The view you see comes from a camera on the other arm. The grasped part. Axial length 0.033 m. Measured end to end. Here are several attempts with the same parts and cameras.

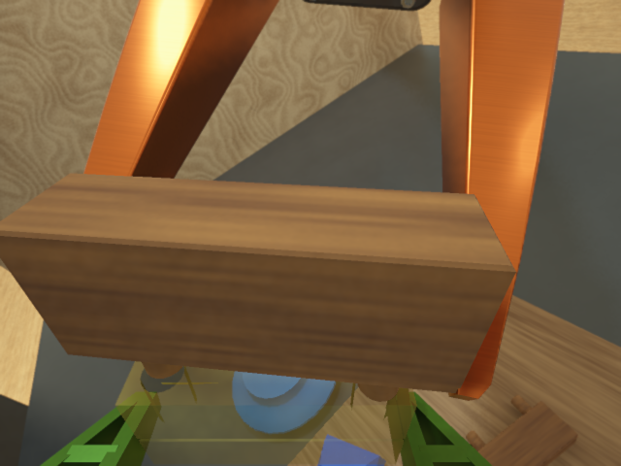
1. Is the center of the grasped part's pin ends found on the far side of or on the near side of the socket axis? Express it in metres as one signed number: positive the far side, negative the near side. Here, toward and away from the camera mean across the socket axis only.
0.000
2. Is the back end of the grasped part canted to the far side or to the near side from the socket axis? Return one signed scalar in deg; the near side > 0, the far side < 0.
0.0
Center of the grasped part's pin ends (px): (269, 372)
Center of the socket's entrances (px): (269, 372)
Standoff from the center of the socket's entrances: 0.000 m

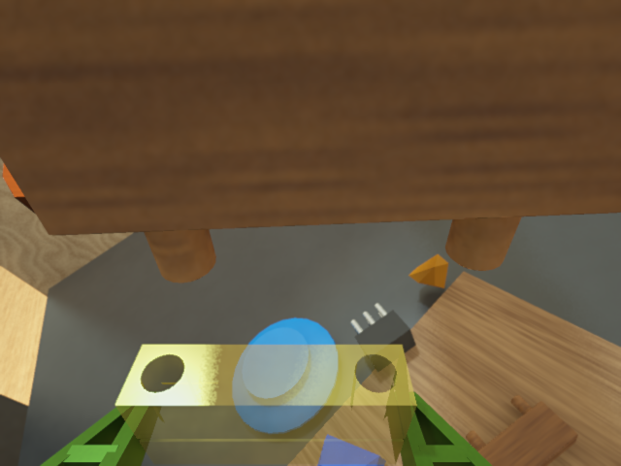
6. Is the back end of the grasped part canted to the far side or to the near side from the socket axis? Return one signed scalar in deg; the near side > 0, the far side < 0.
1.1
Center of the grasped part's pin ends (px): (331, 260)
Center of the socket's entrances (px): (269, 372)
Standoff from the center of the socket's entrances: 0.025 m

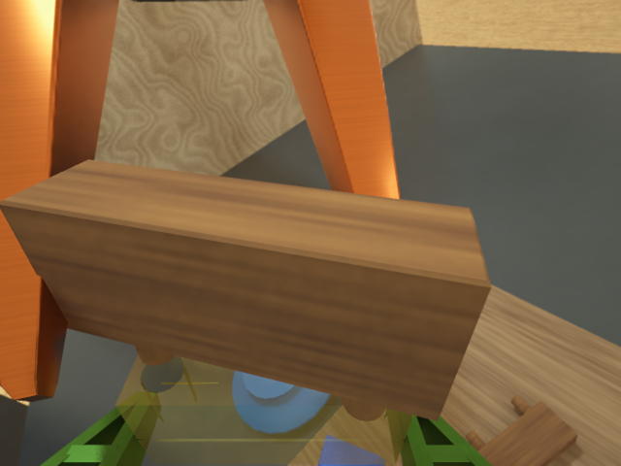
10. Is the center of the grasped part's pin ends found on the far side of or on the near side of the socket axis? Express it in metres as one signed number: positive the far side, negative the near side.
0.000
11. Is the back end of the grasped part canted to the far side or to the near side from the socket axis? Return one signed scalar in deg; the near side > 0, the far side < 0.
-2.8
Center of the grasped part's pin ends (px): (255, 374)
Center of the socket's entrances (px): (269, 372)
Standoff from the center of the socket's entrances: 0.000 m

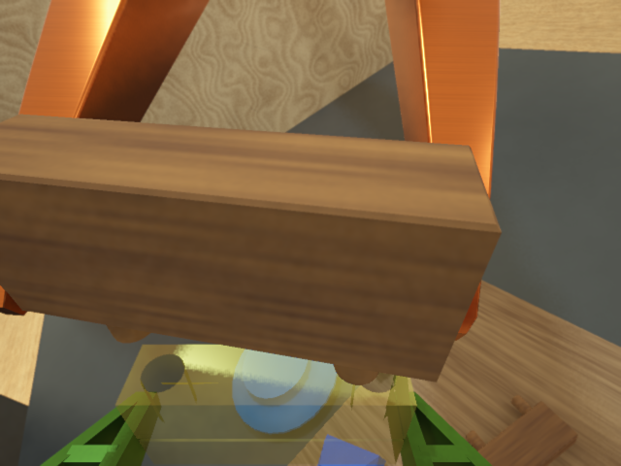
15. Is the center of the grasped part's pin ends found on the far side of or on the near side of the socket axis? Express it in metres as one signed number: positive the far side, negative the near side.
0.001
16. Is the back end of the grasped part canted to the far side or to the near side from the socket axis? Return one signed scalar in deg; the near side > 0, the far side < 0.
2.4
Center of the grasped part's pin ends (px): (240, 345)
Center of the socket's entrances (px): (269, 372)
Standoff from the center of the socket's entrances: 0.008 m

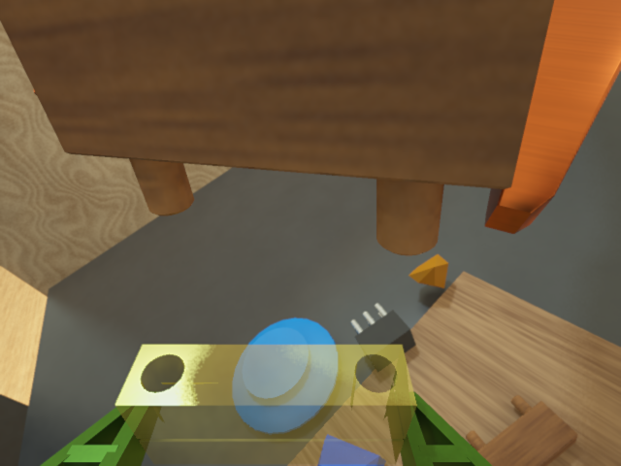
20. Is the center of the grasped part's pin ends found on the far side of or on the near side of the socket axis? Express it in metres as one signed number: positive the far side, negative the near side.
0.006
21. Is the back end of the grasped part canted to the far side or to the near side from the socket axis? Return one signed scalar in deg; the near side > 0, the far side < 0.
-5.2
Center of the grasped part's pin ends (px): (272, 221)
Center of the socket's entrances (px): (269, 372)
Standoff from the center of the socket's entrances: 0.027 m
